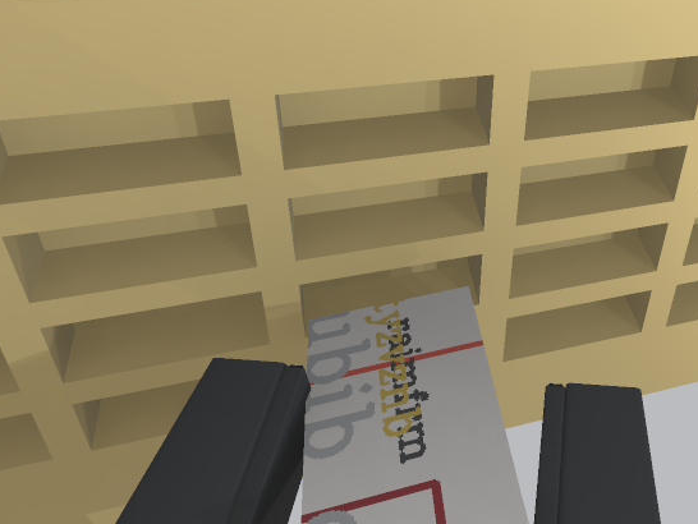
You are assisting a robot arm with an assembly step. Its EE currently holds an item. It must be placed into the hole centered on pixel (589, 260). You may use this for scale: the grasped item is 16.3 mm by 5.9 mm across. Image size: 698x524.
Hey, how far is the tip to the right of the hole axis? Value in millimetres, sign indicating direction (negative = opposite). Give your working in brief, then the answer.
Tip at [393, 320], hole at [589, 260]
Gap along the axis ≈ 1.9 mm
Pushed straight in, it lands at [391, 306]
Its miss has a component of 202.6 px to the left
Scale that way ≈ 9.11 px/mm
Offset = 202.6 / 9.11 = 22.2 mm
Answer: -22.2
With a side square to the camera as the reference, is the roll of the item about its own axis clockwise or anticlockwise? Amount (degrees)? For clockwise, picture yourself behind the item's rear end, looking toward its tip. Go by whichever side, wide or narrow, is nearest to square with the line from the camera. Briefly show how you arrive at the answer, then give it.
Across its tip, its midline runs from [319, 336] to [464, 305]
Square to the camera, that would run from [319, 334] to [464, 307]
So it's rolled about 2° anticlockwise
Answer: 2° anticlockwise
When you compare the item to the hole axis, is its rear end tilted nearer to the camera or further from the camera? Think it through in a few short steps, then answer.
If it were straight, the item would be seen about 52° from end-on
It's seen about 40° from end-on
Its rear end leans 52 - 40 = 12° nearer to the camera, so its tip points further from the camera
Answer: nearer
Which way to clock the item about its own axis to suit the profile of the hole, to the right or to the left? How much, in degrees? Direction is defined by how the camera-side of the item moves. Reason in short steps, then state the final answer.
Across its tip, its midline runs from [319, 336] to [464, 305]
Matched to the hole, that would run from [319, 332] to [464, 310]
So it's rolled about 5° to the left
Answer: 5° right
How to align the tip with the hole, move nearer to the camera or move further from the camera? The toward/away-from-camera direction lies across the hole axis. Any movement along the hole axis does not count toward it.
further
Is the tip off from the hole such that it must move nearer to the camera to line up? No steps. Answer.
no
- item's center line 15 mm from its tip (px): [406, 433]
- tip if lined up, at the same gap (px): [594, 272]
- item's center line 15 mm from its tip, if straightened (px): [415, 455]
